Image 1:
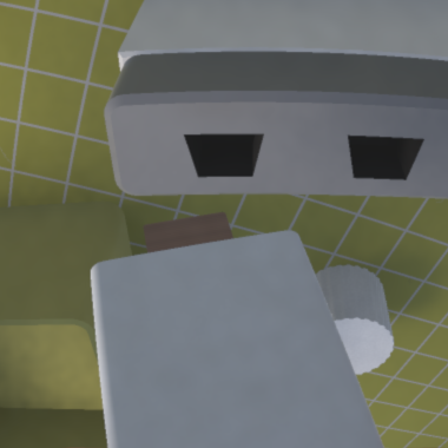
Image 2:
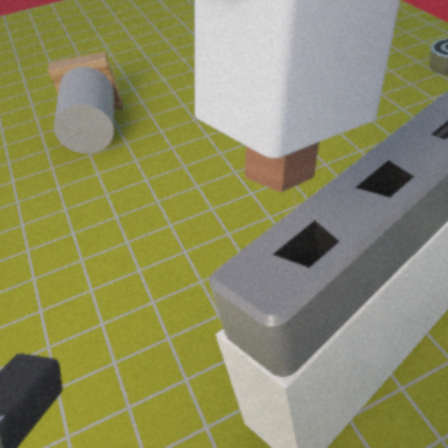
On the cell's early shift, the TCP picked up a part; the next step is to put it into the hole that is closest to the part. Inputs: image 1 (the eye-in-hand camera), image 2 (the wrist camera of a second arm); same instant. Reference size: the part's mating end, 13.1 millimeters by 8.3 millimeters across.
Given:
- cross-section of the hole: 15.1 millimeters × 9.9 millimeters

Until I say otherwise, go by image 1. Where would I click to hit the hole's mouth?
(224, 155)

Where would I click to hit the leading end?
(185, 236)

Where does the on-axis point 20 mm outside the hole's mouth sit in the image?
(220, 219)

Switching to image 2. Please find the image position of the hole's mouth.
(309, 245)

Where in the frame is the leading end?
(282, 177)

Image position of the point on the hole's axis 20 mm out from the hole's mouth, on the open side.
(301, 177)

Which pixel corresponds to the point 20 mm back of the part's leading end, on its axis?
(293, 79)

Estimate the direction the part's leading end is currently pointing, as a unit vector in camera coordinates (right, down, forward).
[-0.11, 0.81, 0.57]

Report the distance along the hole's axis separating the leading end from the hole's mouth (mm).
23.6 mm

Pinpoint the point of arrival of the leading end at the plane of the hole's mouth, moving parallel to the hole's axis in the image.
(294, 259)

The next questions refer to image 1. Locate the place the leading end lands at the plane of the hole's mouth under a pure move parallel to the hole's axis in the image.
(196, 158)

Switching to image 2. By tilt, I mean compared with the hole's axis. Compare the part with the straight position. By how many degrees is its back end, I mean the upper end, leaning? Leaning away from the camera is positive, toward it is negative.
+6.5°

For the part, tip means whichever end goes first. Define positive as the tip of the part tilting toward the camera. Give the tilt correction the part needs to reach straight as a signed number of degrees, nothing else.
-6.5

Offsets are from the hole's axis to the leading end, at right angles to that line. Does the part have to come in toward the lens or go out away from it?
out

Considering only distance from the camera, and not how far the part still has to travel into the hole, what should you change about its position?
Move it farther from the camera
